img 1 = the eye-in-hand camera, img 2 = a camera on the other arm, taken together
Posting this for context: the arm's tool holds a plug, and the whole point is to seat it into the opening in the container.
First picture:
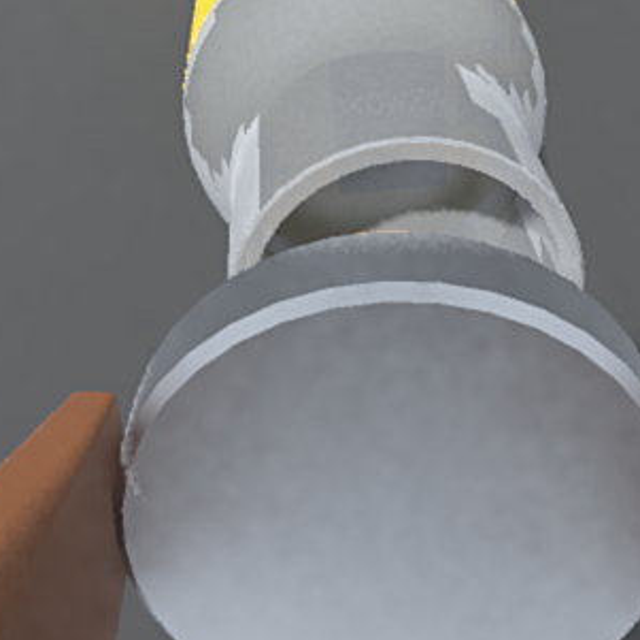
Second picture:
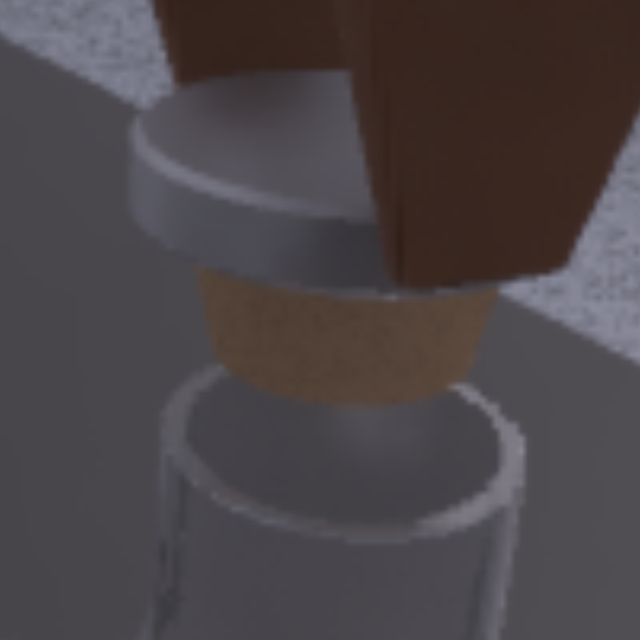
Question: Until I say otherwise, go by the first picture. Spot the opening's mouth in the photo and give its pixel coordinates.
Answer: (408, 300)

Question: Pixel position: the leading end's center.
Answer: (389, 348)

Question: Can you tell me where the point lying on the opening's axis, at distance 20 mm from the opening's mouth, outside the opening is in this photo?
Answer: (438, 433)

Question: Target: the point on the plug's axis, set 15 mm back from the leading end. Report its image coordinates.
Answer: (394, 458)

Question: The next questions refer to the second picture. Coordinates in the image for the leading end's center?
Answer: (341, 350)

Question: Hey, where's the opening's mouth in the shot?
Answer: (344, 434)

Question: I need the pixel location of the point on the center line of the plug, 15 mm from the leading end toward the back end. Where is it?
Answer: (351, 211)

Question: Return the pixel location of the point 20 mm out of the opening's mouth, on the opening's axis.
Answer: (364, 258)

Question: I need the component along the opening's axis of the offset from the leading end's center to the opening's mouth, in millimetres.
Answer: 8

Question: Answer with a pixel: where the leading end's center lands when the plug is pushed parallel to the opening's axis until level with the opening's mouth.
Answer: (333, 419)

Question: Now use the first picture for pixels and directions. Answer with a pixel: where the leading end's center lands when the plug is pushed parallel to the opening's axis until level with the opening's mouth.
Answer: (380, 300)

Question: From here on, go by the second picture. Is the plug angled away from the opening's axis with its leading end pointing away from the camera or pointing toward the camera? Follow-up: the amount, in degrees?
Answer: 4° toward

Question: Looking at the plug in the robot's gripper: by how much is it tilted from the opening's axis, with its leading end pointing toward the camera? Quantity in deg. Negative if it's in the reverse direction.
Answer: 4

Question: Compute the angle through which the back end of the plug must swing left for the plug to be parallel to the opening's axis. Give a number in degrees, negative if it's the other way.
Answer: -2

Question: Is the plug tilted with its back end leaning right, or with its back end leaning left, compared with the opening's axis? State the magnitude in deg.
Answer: 2° left

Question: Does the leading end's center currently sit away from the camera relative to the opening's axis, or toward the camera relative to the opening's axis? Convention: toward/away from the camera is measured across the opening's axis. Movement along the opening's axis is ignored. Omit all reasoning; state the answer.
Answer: Away

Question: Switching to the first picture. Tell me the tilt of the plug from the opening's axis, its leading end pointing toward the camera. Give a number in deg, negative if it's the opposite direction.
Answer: -1
